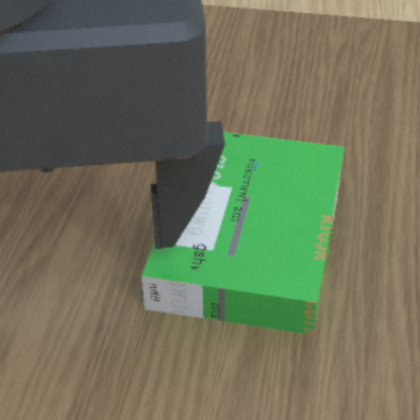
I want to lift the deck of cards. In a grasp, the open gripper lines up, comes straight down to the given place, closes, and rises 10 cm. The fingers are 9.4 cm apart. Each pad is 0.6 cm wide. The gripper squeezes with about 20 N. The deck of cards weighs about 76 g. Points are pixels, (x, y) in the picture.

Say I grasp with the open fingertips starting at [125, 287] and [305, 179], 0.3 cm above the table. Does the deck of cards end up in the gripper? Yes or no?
No
